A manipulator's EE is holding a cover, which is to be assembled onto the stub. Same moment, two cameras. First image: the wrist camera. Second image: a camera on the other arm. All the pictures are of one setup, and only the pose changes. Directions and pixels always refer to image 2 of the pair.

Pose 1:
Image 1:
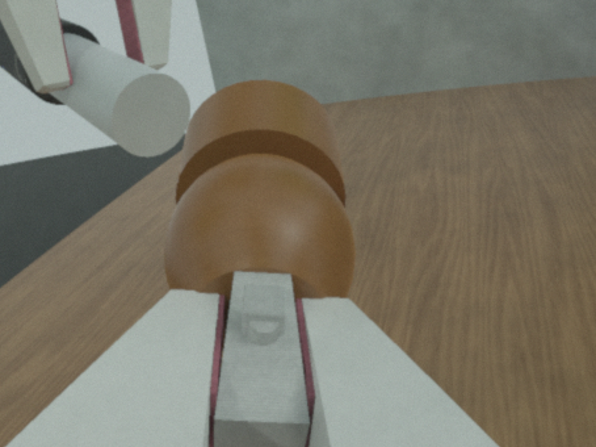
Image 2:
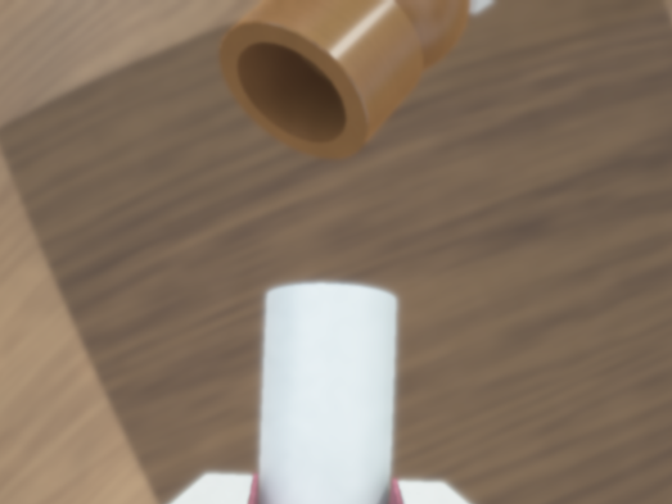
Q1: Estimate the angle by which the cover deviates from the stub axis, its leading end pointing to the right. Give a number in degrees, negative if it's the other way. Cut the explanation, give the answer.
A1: -32
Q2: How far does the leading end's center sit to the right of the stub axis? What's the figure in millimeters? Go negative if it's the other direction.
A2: -7.7
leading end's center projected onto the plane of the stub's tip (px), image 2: [280, 294]

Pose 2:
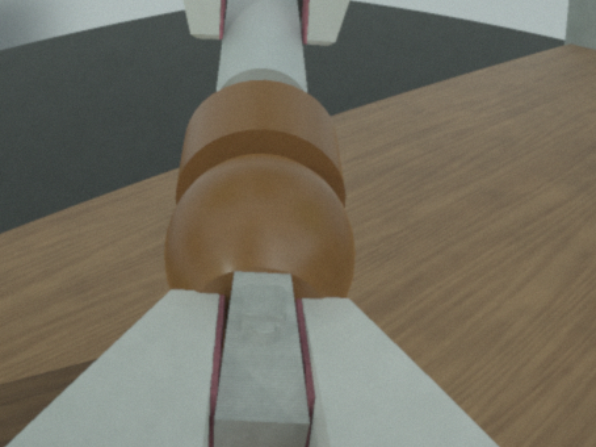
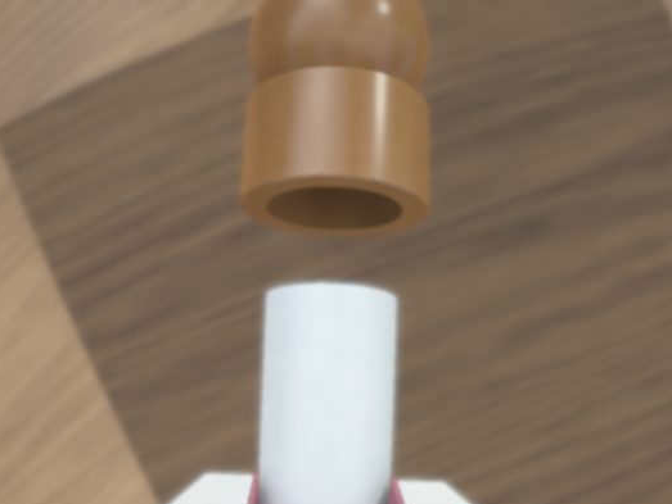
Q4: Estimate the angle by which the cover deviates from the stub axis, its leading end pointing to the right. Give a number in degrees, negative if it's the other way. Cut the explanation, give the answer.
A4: 0
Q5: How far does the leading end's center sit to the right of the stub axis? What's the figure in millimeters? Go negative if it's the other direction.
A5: 0.0
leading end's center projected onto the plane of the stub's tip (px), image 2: [331, 297]
